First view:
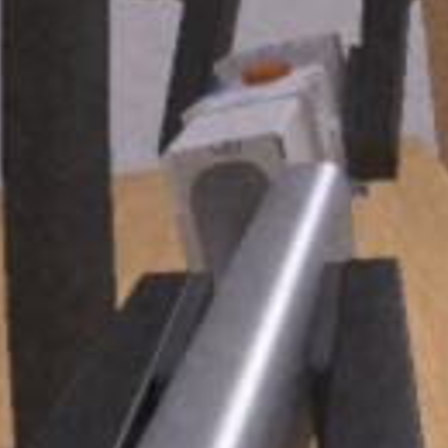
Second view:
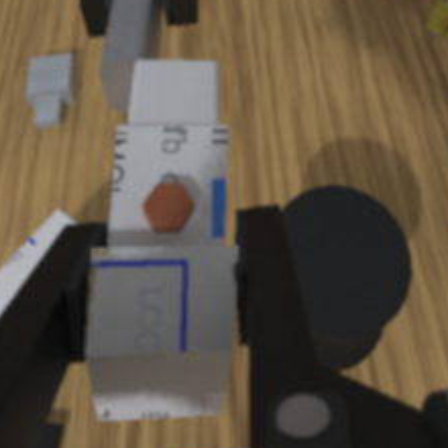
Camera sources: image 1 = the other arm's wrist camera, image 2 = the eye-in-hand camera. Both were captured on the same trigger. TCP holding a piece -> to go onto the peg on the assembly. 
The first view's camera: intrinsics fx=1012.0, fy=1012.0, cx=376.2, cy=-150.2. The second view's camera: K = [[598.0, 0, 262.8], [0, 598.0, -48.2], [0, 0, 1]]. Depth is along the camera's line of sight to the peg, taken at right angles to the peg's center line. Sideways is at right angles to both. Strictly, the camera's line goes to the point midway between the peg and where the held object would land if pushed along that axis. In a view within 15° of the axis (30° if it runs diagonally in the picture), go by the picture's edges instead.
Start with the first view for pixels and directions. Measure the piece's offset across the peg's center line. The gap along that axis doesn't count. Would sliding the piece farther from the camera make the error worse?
Yes
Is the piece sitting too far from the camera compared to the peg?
Yes
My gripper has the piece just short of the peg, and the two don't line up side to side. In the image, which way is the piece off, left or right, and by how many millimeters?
Left, 8.3 mm
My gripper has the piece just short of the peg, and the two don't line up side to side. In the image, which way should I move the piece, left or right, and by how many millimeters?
Right, 8.3 mm
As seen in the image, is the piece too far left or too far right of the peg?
Too far left
